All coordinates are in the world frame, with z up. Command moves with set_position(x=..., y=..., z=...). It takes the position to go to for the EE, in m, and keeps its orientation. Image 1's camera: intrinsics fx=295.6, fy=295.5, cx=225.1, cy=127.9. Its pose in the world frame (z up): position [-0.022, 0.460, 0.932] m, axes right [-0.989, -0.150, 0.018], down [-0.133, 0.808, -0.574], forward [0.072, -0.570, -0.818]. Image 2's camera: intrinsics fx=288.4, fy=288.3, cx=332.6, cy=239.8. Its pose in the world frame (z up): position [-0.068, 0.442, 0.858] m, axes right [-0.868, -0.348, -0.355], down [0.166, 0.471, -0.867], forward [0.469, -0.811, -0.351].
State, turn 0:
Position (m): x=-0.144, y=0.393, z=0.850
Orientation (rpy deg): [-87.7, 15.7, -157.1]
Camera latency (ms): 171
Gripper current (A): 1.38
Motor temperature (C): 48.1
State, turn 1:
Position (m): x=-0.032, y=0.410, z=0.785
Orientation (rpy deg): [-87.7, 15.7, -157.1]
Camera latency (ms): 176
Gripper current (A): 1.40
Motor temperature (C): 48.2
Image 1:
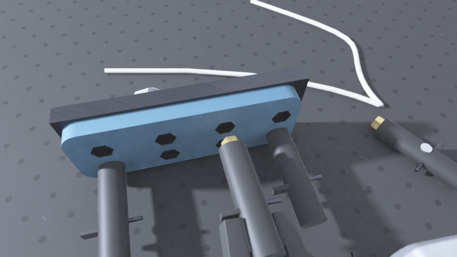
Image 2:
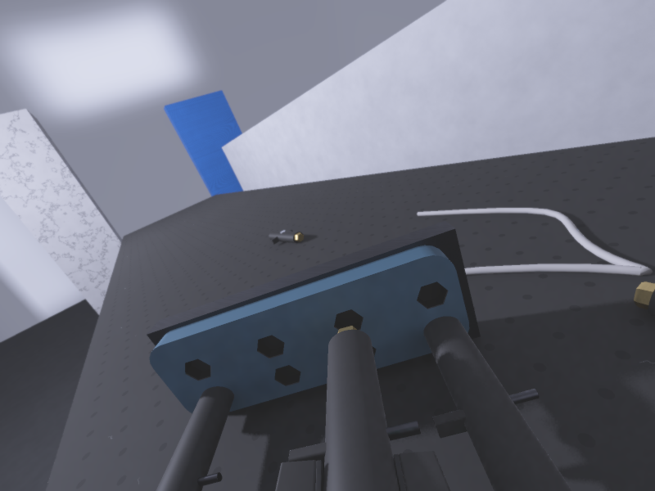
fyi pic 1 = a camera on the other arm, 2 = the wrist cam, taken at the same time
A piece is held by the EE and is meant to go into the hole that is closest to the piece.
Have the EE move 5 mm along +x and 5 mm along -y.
set_position(x=-0.027, y=0.405, z=0.785)
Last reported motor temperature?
48.2 C
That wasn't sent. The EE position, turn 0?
x=-0.144, y=0.393, z=0.850
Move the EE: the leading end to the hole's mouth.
set_position(x=-0.028, y=0.400, z=0.783)
